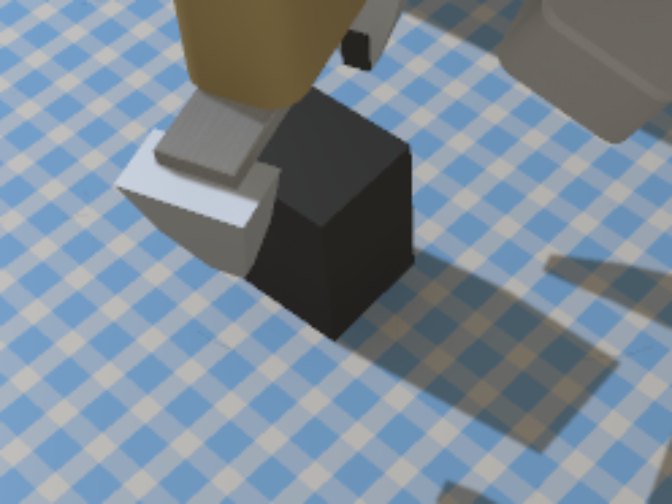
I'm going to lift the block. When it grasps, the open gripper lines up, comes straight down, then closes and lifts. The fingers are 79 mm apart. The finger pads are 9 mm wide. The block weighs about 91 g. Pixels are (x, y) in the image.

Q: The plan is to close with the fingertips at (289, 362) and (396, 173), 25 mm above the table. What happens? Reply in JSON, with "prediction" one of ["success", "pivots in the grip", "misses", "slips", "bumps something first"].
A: {"prediction": "success"}
